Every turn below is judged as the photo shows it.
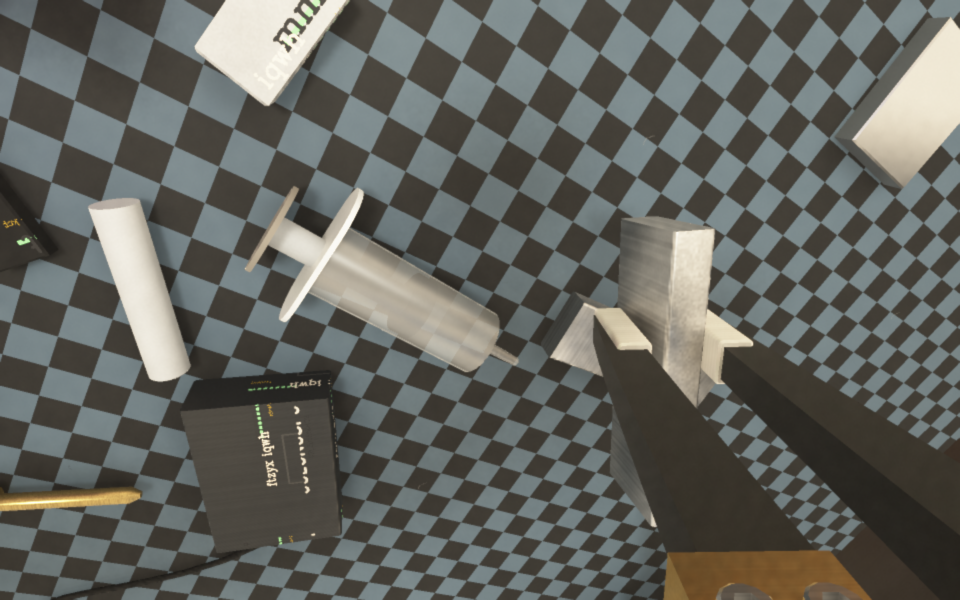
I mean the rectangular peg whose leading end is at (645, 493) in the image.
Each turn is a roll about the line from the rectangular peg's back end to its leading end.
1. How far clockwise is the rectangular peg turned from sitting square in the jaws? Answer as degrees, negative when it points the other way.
-13
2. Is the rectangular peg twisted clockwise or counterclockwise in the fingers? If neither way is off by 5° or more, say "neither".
Counterclockwise
